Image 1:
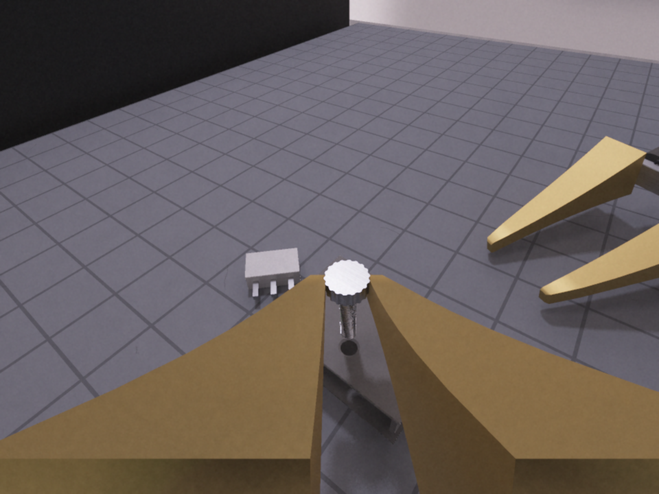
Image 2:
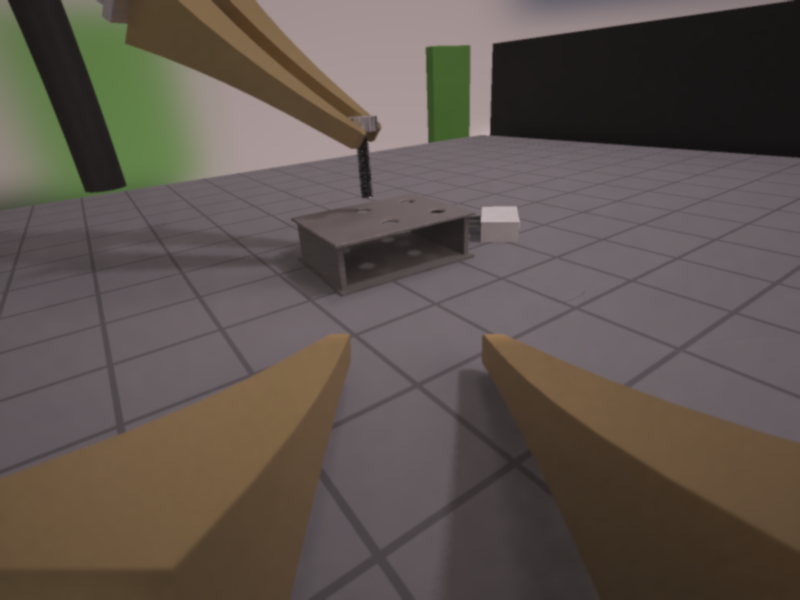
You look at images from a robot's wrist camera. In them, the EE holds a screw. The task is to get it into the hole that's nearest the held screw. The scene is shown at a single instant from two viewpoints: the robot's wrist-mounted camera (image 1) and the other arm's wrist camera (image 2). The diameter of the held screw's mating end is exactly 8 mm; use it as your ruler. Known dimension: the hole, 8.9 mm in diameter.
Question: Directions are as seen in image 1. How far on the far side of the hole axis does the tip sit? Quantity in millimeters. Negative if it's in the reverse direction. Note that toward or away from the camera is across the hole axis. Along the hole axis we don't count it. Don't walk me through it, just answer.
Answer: 3

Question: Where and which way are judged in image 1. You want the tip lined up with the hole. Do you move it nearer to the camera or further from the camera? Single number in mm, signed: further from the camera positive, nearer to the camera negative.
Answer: -3

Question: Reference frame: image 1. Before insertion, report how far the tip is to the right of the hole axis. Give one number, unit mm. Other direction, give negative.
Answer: 0

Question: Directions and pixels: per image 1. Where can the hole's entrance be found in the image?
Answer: (349, 347)

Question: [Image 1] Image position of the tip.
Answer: (348, 333)

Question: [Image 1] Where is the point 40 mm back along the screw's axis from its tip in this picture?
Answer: (347, 283)

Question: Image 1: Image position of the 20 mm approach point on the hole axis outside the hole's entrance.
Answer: (349, 325)

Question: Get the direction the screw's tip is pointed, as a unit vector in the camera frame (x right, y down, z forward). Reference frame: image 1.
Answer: [0.05, 0.71, 0.70]

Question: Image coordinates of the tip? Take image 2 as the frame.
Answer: (367, 197)

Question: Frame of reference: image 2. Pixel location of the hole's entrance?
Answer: (362, 210)

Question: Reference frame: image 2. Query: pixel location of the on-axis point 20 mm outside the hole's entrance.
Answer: (359, 176)

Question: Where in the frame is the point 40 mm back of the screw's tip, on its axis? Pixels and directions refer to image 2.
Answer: (360, 125)

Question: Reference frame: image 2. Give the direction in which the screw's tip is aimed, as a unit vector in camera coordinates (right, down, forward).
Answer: [0.07, 0.91, 0.41]

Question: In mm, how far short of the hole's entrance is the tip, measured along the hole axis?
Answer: 8 mm

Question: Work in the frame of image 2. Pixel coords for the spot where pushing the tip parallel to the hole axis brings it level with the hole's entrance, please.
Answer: (368, 210)

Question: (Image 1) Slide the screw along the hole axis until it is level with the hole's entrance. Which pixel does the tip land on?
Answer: (348, 341)

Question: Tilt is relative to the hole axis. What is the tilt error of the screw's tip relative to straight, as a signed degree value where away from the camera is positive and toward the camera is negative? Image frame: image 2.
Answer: -2°

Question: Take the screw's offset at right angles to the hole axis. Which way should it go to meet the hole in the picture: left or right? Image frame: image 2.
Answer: Left

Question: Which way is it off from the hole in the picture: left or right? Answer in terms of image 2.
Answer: Right
